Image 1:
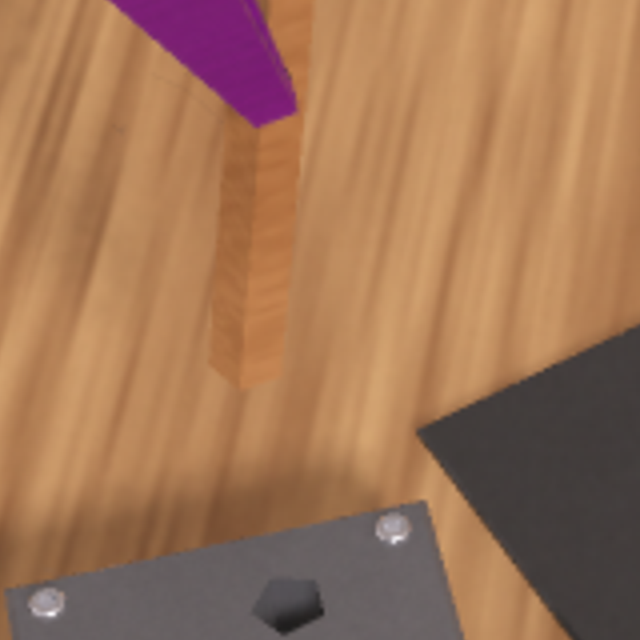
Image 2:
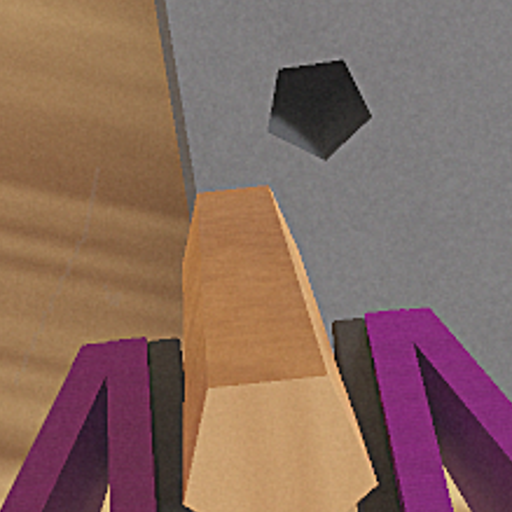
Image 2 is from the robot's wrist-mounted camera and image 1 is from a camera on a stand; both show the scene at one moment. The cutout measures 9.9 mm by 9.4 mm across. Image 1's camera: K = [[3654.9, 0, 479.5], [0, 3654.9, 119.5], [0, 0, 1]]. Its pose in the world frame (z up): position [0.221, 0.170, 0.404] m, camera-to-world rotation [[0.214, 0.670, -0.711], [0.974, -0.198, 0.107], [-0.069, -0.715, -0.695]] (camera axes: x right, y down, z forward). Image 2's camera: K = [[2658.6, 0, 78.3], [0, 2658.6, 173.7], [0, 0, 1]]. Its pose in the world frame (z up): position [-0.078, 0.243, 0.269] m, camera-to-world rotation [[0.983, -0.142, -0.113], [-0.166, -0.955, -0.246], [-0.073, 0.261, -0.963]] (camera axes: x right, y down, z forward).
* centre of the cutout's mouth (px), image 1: [288, 604]
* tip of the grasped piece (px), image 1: [246, 362]
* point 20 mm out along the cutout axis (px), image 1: [272, 506]
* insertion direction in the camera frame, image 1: [0.07, 0.72, 0.70]
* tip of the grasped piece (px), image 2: [238, 237]
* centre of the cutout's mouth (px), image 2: [317, 107]
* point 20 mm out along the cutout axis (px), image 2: [320, 162]
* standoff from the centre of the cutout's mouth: 40 mm
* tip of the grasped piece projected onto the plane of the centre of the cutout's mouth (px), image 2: [244, 116]
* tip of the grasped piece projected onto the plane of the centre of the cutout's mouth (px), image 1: [281, 564]
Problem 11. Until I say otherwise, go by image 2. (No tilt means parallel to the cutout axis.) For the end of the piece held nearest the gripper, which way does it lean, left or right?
right
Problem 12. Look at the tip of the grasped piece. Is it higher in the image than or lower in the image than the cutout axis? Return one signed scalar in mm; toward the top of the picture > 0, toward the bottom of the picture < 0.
-1
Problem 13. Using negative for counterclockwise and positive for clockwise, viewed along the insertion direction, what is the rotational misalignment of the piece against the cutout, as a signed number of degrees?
+2°
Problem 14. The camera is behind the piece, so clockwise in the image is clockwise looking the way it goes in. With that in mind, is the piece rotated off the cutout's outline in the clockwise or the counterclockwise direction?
It's rotated off in the clockwise direction.
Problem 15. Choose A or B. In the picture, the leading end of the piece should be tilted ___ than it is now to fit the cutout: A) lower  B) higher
B
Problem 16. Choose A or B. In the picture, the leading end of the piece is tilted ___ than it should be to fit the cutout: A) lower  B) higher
A
